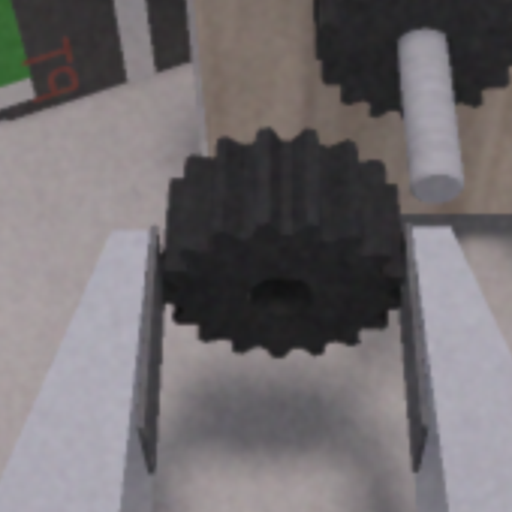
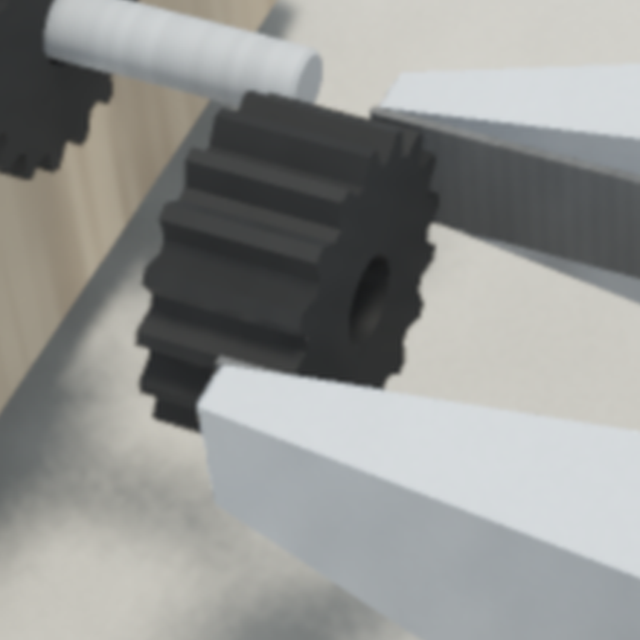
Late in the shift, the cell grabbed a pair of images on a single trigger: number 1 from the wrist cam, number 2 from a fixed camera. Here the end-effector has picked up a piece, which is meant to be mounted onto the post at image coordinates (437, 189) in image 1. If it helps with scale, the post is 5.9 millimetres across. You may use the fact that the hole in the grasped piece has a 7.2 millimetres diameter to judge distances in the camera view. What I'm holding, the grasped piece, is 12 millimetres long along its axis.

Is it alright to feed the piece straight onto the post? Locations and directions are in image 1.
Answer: No. Shift the piece 17.3 mm right and 0.7 mm to the near side. Then push it straight on.
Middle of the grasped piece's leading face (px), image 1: (282, 204)
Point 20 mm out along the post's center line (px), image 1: (454, 344)
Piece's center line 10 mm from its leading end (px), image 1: (282, 277)
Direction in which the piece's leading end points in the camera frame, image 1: [0.01, -0.82, 0.57]
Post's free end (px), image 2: (309, 86)
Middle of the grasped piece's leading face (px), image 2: (218, 257)
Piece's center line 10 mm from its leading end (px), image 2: (339, 291)
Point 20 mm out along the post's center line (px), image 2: (545, 147)
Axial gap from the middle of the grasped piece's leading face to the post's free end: 0.3 mm
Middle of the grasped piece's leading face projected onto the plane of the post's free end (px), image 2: (215, 256)
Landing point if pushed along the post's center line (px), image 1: (282, 202)
